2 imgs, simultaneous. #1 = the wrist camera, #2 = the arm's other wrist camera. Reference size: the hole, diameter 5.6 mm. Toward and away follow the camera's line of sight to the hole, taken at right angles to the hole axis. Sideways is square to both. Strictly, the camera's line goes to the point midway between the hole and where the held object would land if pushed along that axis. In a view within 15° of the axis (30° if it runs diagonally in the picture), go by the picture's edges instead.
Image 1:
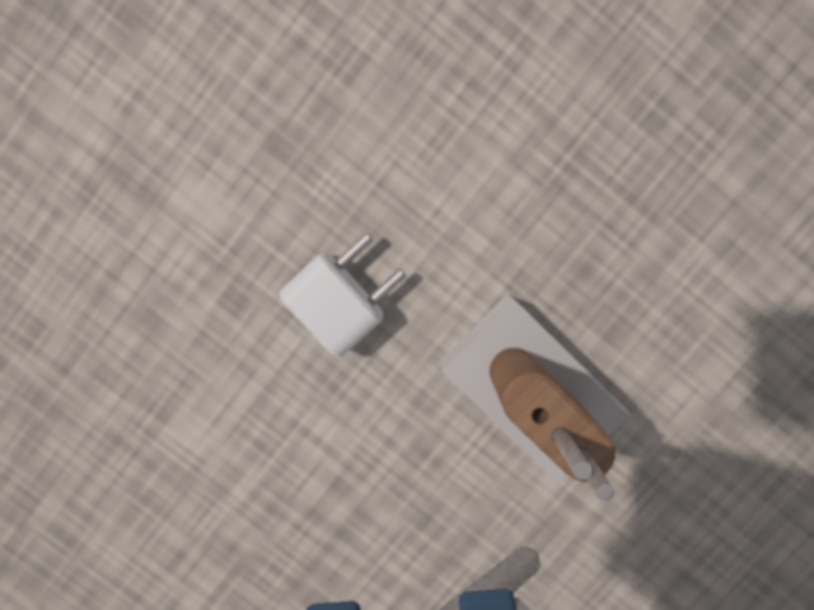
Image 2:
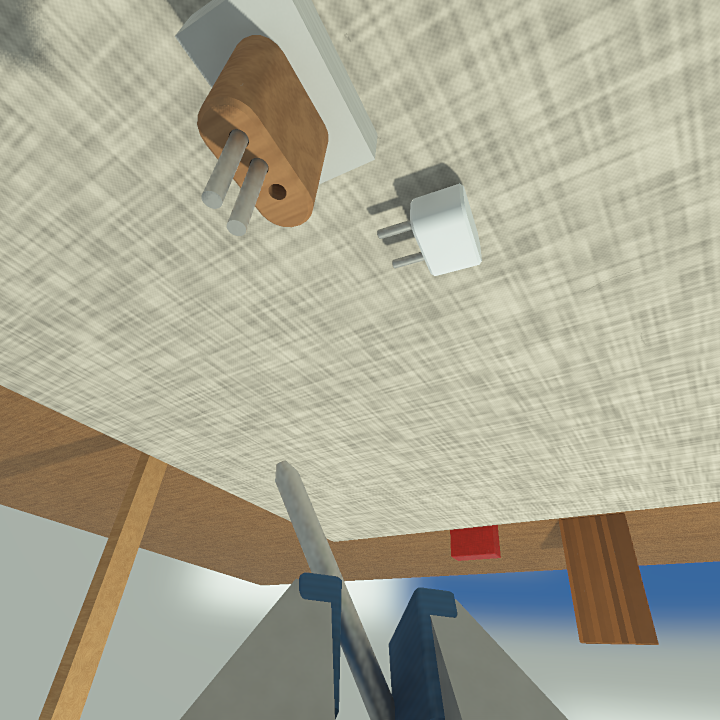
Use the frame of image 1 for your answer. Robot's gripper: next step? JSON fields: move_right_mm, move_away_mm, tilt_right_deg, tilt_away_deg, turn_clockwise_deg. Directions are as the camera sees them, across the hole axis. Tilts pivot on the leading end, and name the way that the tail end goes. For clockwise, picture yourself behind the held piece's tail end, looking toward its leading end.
{"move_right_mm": 14.6, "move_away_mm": 7.8, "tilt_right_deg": 27, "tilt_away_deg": 22, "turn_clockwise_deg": 0}
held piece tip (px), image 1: [533, 554]
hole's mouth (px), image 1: [539, 415]
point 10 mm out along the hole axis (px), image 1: [546, 426]
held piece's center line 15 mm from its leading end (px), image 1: [496, 586]
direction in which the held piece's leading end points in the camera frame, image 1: [0.58, -0.01, 0.82]
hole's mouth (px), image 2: [277, 191]
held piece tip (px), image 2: [281, 462]
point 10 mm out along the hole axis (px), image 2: [271, 212]
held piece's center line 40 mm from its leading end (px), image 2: [364, 666]
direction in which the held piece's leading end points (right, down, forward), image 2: [-0.43, -0.86, 0.29]
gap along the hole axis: 84 mm
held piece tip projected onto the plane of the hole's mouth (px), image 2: [329, 211]
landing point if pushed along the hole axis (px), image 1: [487, 412]
